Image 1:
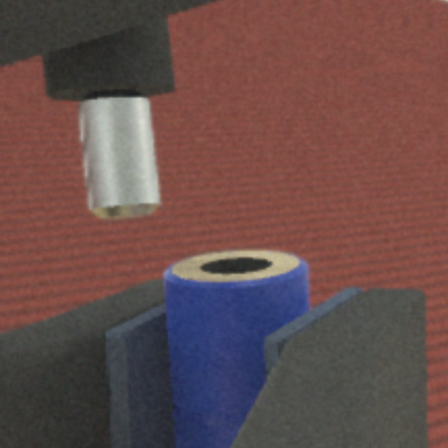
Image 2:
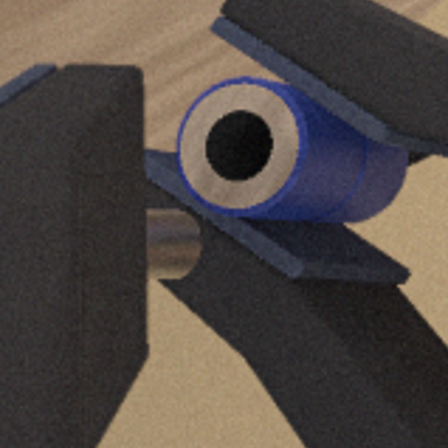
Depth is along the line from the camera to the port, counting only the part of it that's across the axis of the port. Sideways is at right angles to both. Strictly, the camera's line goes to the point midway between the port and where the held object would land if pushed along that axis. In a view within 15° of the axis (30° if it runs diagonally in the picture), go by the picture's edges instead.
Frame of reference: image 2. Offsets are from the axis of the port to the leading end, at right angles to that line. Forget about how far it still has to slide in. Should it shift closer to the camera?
Yes
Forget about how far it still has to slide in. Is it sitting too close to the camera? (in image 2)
No
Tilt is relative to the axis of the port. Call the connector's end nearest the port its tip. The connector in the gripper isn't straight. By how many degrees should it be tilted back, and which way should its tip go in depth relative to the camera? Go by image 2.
17°, tip away from the camera
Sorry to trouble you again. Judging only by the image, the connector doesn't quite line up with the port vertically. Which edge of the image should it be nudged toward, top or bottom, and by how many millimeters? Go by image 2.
Top, 8.4 mm
